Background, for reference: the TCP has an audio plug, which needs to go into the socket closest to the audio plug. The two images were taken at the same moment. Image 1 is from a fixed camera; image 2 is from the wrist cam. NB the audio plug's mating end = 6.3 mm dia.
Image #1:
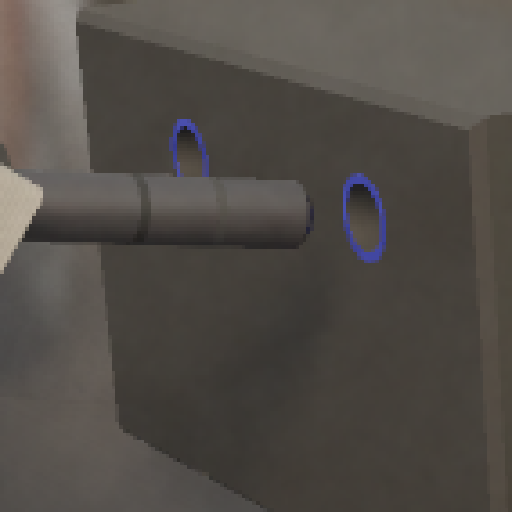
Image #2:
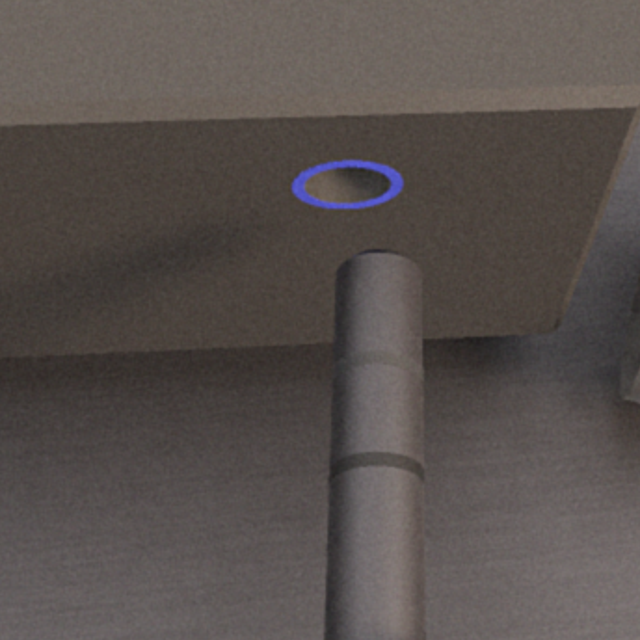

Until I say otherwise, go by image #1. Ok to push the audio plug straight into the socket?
Not yet. Swing the audio plug's rear end 11° toward the bottom of the picture, pivoting on its tip. Move the audio plug 1.3 mm toward the bottom of the picture and 2.4 mm further from the camera. Then guide it straight in.

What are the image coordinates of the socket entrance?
[363, 218]

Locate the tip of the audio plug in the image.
[303, 215]

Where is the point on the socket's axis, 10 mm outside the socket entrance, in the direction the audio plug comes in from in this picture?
[271, 235]

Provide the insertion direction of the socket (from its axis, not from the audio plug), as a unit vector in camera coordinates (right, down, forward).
[0.83, -0.23, 0.51]

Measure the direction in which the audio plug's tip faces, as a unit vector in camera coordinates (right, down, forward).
[0.86, -0.03, 0.52]

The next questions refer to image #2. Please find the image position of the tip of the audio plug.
[378, 265]

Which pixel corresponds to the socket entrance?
[347, 185]

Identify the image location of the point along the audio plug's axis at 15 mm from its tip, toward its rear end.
[376, 452]

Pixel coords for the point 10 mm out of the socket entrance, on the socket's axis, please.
[352, 307]

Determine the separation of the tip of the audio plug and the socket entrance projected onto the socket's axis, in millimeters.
7.5

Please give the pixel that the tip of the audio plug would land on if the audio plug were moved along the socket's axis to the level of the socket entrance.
[374, 174]

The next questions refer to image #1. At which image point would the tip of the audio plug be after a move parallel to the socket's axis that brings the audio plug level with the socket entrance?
[372, 202]

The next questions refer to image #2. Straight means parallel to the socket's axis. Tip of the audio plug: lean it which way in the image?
Left

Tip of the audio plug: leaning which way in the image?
Right
